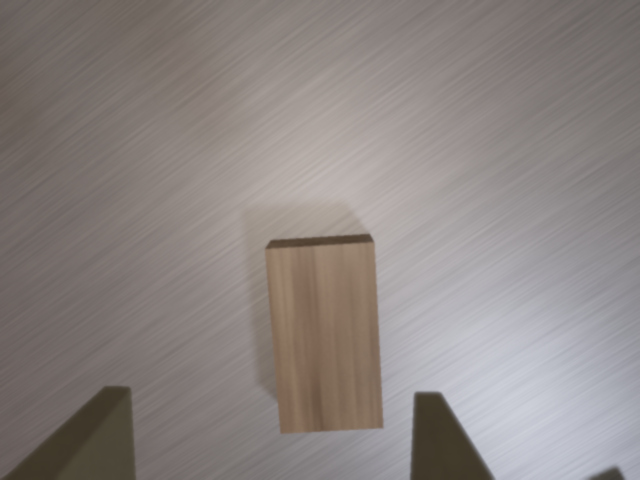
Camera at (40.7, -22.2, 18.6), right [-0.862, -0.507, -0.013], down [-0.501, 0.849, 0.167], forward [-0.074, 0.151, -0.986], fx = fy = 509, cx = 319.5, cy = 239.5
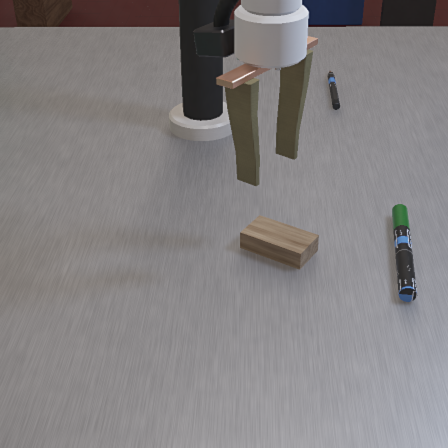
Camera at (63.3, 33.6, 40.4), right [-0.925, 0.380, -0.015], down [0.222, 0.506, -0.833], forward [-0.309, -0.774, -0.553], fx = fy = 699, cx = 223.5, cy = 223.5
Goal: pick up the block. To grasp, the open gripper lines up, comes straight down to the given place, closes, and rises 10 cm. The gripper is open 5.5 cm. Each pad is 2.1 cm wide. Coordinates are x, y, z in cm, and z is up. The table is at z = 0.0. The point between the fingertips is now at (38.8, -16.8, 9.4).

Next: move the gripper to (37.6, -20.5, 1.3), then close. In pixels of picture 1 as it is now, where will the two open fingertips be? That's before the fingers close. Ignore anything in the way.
(298, 240) and (458, 242)

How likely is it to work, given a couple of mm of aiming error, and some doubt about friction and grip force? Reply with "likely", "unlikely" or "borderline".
unlikely

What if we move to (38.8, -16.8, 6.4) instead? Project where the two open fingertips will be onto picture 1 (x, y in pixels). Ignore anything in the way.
(177, 372) and (392, 376)

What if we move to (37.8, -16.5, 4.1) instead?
(224, 364) and (406, 367)

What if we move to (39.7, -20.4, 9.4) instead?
(179, 260) and (475, 264)

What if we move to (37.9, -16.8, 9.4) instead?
(174, 458) and (450, 463)
